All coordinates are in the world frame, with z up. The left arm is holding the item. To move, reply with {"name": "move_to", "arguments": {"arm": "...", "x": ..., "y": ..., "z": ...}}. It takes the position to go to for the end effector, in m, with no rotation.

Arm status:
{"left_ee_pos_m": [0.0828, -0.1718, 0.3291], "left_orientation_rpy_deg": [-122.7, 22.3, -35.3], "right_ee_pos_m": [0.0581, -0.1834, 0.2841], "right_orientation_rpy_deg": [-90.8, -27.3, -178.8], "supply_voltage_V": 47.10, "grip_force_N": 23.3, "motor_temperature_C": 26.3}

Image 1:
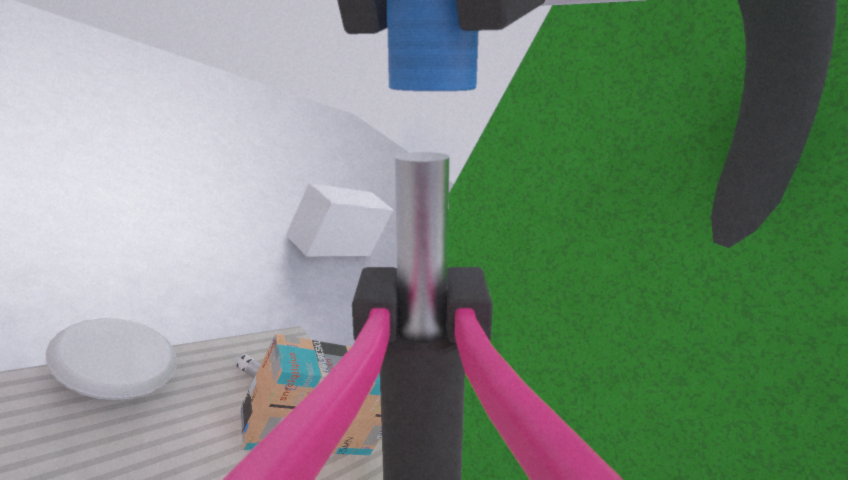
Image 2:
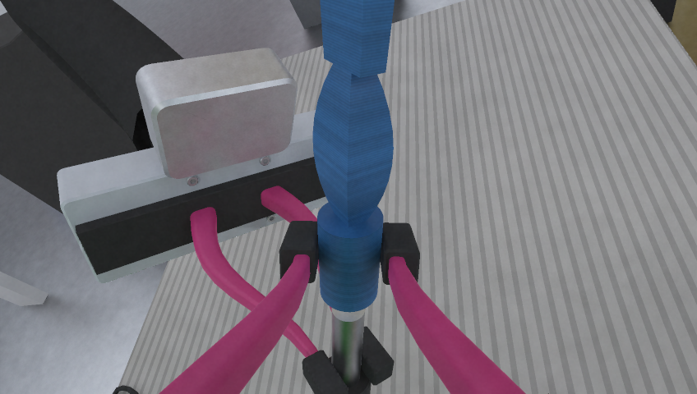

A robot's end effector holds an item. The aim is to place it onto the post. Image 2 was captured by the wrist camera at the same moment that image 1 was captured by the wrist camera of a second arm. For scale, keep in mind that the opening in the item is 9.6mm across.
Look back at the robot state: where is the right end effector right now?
[0.0581, -0.1834, 0.2841]
